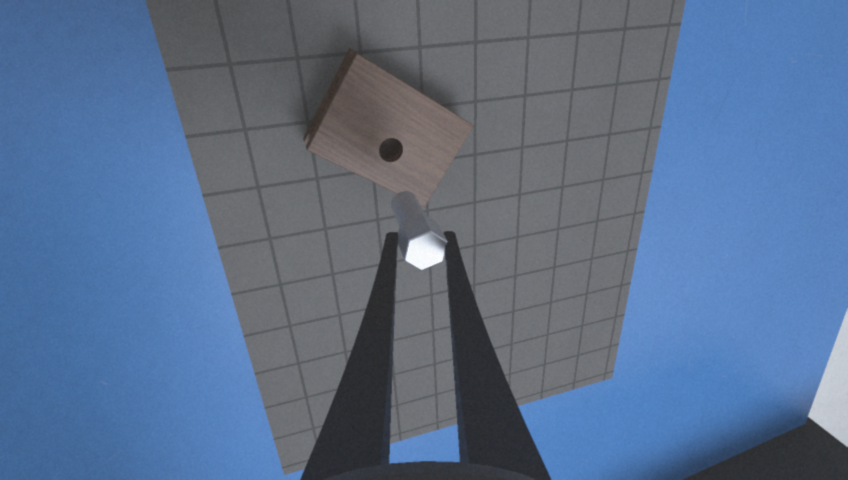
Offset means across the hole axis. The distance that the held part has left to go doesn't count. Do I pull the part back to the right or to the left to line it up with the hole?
right

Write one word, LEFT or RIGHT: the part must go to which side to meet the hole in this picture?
RIGHT

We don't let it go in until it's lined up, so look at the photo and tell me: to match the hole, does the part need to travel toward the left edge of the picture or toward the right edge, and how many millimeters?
Toward the right edge, 3 mm

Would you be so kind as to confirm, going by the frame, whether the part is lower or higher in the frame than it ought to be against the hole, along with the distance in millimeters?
Lower, 16 mm

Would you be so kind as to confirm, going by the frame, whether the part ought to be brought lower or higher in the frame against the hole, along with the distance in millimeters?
Higher, 16 mm

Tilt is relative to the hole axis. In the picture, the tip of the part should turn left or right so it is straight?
left

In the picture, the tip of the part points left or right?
right

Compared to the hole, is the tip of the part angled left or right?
Right.

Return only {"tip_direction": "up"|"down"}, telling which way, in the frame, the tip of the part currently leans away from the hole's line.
{"tip_direction": "up"}

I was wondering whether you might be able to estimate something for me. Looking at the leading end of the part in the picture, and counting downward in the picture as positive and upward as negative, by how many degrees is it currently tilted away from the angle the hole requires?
-6°

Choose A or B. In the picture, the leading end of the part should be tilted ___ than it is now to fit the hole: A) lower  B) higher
A
